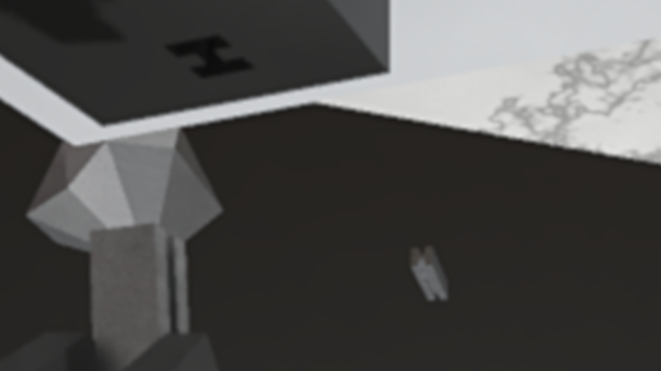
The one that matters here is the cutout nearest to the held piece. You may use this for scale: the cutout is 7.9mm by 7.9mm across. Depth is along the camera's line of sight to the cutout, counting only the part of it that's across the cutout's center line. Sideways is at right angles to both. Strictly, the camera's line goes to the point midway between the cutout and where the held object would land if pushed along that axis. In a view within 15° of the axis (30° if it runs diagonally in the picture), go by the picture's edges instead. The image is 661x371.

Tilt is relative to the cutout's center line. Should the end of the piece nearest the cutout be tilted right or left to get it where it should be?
right
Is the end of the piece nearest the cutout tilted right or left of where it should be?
left
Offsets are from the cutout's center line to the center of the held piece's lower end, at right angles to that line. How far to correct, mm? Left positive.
-6.6 mm
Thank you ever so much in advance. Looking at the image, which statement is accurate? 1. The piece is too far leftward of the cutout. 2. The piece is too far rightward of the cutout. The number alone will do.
1
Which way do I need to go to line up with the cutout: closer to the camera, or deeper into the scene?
Closer to the camera.
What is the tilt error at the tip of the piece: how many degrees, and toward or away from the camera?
4° toward the camera
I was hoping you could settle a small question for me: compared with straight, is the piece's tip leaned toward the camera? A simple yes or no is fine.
Yes
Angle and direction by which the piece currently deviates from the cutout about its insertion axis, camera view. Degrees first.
11° clockwise
